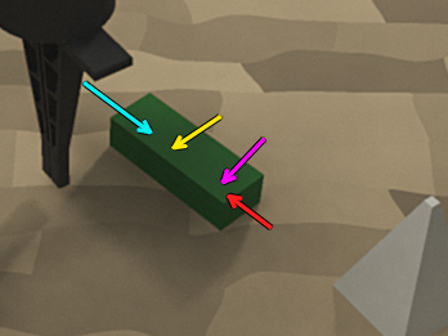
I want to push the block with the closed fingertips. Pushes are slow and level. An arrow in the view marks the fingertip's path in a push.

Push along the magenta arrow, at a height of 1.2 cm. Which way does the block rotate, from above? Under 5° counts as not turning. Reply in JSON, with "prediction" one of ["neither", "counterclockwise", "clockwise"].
{"prediction": "clockwise"}
